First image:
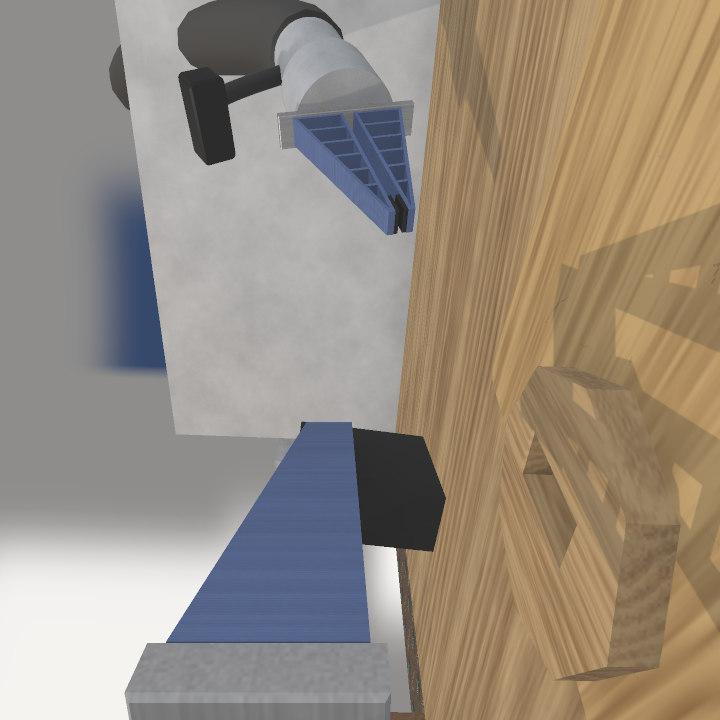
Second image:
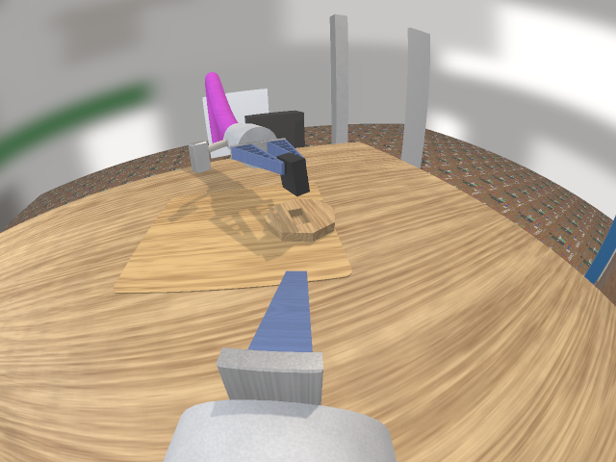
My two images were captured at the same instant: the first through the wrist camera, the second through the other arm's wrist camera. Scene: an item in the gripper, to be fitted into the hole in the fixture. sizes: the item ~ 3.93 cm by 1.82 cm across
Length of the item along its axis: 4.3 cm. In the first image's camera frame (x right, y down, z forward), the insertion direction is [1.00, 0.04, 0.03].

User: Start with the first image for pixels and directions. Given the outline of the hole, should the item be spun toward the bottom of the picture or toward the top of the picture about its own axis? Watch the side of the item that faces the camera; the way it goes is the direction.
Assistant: Down
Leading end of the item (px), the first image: (427, 488)

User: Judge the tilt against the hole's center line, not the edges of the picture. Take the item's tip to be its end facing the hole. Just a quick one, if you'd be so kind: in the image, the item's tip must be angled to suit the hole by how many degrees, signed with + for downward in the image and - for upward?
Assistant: -4°

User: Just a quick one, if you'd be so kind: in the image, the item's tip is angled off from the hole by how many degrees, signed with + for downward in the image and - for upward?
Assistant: +4°
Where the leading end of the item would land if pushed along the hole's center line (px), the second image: (297, 215)
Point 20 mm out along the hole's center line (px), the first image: (483, 493)
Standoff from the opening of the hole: 3.89 cm

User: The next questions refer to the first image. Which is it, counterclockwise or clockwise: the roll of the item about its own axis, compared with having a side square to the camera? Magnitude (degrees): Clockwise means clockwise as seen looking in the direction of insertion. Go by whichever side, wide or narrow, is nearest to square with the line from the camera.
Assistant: 30° clockwise

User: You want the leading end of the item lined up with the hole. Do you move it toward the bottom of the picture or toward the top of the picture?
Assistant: Down

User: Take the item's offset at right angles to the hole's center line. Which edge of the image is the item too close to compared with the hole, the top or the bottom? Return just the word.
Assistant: top
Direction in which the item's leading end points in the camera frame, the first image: [0.99, 0.13, 0.08]
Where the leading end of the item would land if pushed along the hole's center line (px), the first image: (546, 492)

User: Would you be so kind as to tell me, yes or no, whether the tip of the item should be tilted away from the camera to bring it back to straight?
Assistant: No
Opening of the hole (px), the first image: (544, 495)
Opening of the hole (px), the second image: (298, 215)
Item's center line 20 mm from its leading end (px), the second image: (293, 174)
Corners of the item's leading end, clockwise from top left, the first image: (423, 436), (446, 498), (433, 551), (413, 481)
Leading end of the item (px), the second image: (295, 189)
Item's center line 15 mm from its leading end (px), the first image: (382, 483)

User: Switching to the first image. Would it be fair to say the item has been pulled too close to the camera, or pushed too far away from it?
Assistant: pulled
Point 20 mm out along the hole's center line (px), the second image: (298, 202)
